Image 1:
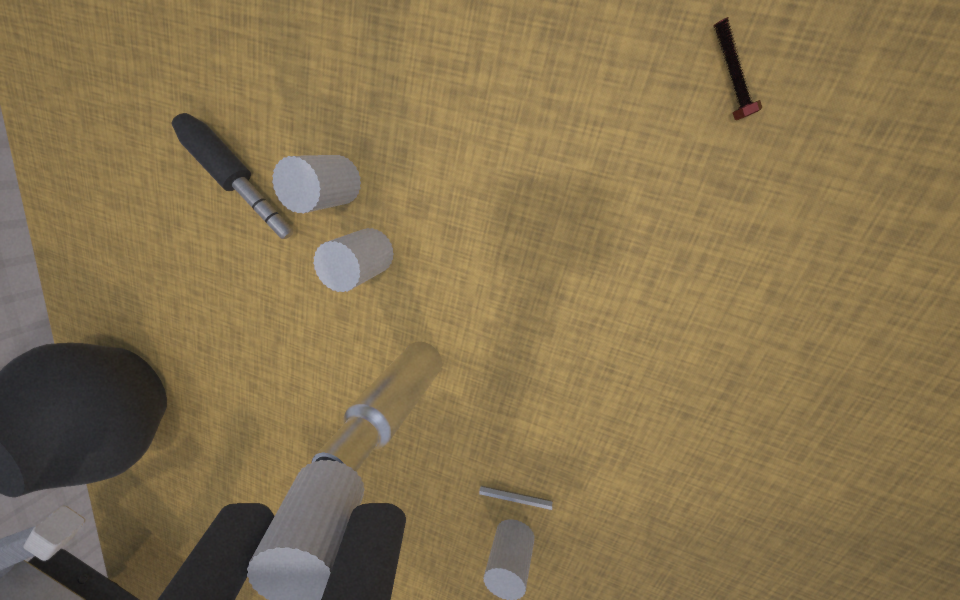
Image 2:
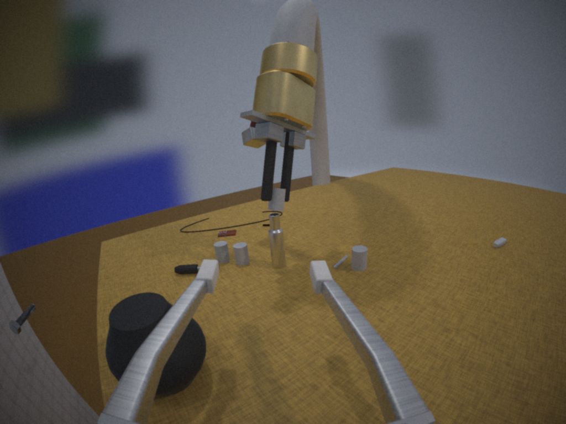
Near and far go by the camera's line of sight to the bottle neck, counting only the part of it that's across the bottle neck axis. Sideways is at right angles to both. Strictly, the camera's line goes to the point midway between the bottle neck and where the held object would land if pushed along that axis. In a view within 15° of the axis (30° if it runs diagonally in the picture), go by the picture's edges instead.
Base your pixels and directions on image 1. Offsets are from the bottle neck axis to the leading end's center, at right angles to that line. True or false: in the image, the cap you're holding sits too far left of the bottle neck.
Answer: False
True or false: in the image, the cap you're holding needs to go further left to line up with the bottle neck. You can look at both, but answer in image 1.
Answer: True
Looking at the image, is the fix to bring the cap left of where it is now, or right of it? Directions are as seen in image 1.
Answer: The fix is to bring it left.
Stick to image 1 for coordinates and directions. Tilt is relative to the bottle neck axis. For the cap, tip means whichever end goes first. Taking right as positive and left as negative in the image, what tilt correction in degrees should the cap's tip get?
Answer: 13°
